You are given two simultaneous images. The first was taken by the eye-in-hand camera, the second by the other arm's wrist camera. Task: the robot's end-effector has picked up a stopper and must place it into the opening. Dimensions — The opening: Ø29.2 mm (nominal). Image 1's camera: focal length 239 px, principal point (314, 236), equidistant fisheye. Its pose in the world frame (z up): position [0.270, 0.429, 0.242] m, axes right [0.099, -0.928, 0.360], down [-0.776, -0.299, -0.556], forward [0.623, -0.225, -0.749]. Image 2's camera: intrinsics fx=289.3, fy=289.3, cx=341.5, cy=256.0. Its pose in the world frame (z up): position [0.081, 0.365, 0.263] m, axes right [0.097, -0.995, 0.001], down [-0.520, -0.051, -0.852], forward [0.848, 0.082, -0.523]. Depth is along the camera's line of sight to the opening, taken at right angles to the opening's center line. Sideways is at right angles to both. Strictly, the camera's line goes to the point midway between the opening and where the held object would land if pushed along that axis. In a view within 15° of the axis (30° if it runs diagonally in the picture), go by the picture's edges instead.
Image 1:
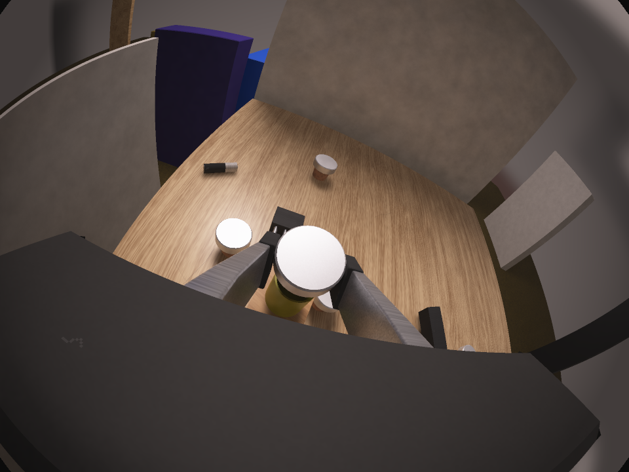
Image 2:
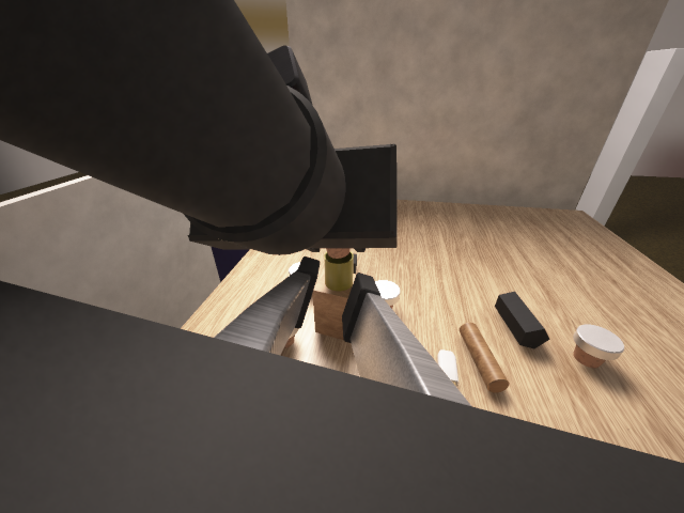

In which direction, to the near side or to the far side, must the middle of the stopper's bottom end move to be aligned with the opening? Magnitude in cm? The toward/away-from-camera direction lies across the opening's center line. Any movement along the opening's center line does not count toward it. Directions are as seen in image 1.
0.02 cm to the near side
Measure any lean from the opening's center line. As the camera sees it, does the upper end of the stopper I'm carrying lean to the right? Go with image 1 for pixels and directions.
No
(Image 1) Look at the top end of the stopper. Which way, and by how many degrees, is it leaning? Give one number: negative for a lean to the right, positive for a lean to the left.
+3.1°
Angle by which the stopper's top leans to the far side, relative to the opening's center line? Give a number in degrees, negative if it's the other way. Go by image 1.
-9.1
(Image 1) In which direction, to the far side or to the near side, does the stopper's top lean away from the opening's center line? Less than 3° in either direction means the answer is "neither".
near side
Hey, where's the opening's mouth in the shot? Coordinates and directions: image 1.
(297, 280)
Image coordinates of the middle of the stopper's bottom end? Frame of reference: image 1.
(300, 277)
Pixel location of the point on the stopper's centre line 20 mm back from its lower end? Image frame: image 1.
(306, 265)
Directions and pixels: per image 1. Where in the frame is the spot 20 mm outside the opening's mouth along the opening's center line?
(307, 267)
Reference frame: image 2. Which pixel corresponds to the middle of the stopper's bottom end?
(338, 251)
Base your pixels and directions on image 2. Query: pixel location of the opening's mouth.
(338, 255)
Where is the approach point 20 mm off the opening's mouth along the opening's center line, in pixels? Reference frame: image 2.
(338, 239)
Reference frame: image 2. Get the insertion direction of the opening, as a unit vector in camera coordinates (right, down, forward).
[0.00, 0.85, 0.52]
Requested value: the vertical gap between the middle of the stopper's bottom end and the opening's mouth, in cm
0.57
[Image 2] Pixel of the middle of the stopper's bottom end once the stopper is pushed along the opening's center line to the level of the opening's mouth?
(338, 255)
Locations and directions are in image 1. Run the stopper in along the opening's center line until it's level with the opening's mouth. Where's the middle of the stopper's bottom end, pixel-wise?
(297, 280)
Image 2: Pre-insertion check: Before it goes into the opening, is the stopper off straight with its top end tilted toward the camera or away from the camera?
Its top end is tilted 6.2° toward the camera.
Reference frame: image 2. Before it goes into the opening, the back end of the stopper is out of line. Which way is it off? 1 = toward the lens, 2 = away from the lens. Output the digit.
1
